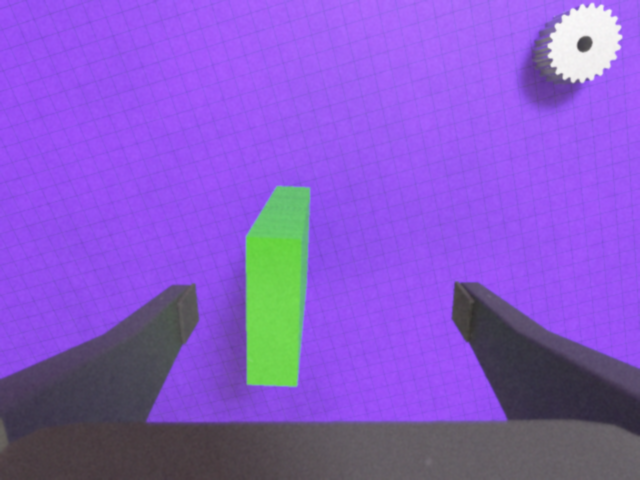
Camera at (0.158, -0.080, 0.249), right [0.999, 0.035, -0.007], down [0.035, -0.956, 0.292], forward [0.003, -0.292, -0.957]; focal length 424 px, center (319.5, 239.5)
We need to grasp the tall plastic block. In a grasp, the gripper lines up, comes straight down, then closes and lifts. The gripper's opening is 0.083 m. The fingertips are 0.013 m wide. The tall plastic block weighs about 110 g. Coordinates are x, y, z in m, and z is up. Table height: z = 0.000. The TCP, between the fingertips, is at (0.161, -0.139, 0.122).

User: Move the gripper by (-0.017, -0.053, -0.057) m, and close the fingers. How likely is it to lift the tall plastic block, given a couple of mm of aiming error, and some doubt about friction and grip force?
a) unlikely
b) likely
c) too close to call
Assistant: c

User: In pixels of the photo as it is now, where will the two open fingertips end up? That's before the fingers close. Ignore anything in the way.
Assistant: (200, 349) and (369, 348)

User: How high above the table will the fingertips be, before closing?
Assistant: 0.065 m
